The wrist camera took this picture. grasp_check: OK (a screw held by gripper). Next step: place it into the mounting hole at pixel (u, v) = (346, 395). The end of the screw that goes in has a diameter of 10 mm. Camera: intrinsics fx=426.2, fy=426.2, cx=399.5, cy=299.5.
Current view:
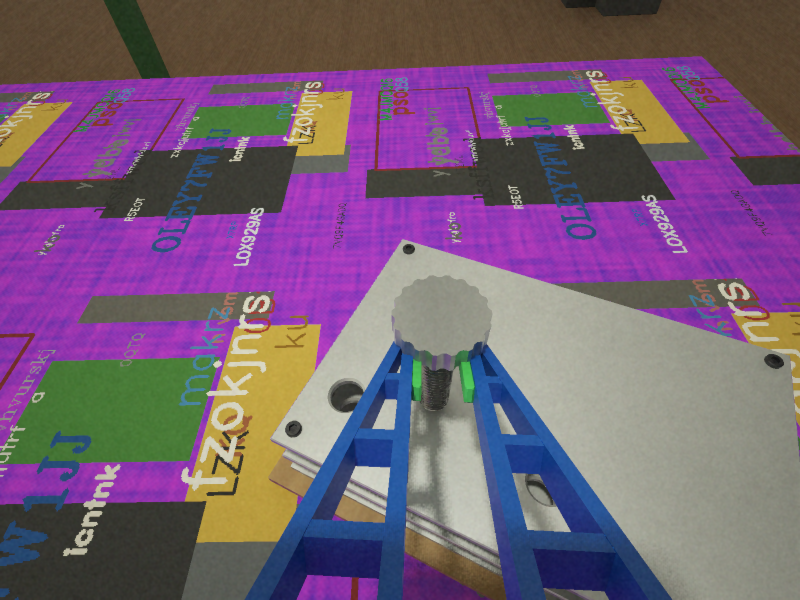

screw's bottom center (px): x=433, y=397
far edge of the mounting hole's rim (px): x=346, y=379
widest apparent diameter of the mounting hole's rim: 35 px
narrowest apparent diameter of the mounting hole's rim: 30 px
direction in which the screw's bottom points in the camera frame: [0.02, 0.62, 0.79]
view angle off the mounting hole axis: 27.5°
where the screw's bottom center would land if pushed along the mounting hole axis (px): x=433, y=399
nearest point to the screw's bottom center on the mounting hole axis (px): x=346, y=393
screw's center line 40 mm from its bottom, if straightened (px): x=437, y=326
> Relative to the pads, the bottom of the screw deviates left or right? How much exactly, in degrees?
0.0°
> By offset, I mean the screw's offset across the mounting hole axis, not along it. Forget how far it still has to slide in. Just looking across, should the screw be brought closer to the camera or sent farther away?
farther away
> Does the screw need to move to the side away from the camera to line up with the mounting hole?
Yes
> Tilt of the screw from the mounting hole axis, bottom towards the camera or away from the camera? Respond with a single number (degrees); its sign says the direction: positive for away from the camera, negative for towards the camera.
0.4
